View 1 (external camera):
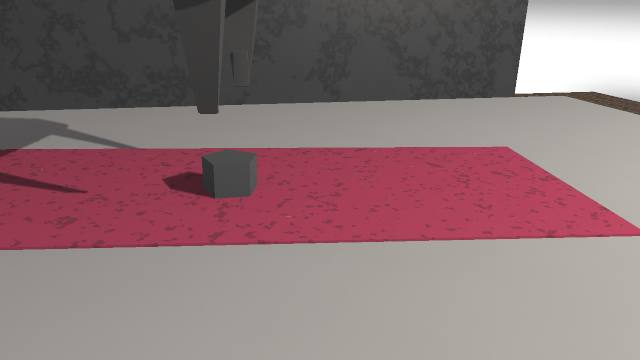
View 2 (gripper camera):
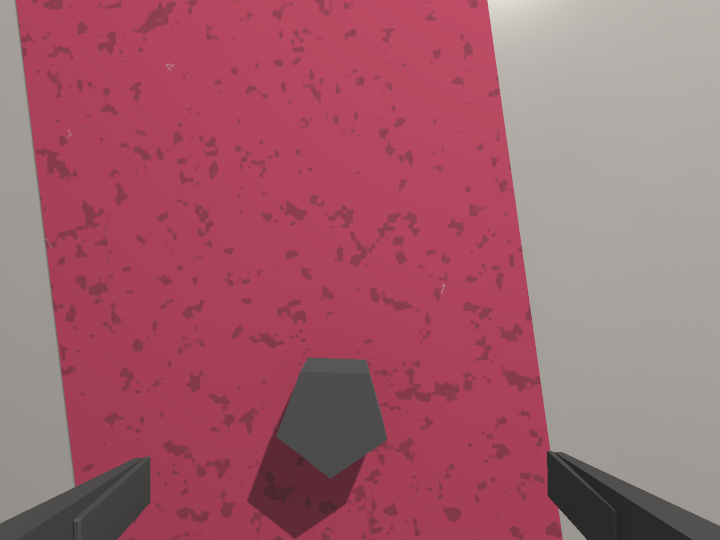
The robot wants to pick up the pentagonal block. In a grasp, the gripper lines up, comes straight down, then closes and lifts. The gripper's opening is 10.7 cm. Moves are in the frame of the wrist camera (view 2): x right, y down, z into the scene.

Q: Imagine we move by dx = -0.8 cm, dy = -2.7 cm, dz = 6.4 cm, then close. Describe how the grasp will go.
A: The fingers miss it, and close on air.
